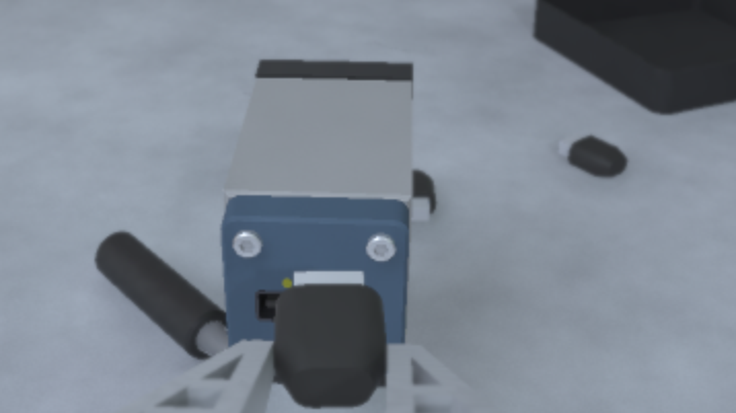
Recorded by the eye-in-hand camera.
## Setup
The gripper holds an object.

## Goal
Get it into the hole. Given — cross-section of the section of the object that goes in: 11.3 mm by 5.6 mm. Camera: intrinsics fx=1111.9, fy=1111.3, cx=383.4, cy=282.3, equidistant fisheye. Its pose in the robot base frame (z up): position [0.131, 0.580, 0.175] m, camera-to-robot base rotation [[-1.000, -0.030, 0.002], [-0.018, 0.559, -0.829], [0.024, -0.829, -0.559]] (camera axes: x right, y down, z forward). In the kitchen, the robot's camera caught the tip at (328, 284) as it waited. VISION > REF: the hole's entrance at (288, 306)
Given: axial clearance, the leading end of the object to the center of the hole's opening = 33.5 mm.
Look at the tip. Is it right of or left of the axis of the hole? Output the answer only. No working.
Right
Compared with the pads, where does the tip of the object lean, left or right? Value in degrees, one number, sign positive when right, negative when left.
-4
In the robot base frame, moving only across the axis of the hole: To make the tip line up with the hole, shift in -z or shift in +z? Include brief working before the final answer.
Move right ≈ -6.8 mm, along [-0.99, 0.00, -0.12]
Move away from the camera ≈ 29.6 mm, along [0.12, 0.00, -0.99]
z: -6.8 × -0.12 + 29.6 × -0.99 = -28.5 mm
Final answer: -z
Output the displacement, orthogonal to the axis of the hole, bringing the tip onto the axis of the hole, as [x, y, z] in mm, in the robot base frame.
[10.4, 0.0, -28.5]
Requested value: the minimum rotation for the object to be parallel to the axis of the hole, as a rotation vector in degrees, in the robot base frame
[0, 0, -4]
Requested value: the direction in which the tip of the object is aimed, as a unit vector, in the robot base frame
[0.07, -1.00, 0.00]
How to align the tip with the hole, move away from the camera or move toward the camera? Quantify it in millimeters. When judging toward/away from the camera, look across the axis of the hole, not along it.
Away, 29.6 mm
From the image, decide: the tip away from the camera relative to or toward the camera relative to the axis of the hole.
Toward
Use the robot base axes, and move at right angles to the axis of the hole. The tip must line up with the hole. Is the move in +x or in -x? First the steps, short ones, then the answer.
Move right ≈ -6.8 mm, along [-0.99, 0.00, -0.12]
Move away from the camera ≈ 29.6 mm, along [0.12, 0.00, -0.99]
x: -6.8 × -0.99 + 29.6 × 0.12 = 10.3 mm
Final answer: +x
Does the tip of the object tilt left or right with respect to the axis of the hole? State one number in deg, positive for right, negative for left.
-4
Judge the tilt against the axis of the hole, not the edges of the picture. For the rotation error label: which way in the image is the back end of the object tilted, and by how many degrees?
Right, 4°
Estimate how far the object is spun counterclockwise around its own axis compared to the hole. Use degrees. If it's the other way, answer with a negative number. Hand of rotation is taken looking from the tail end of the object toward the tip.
0
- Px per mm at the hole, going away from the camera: 4.0
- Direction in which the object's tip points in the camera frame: [-0.06, -0.56, 0.82]
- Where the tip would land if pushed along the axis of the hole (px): (339, 186)
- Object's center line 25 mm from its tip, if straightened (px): (318, 380)
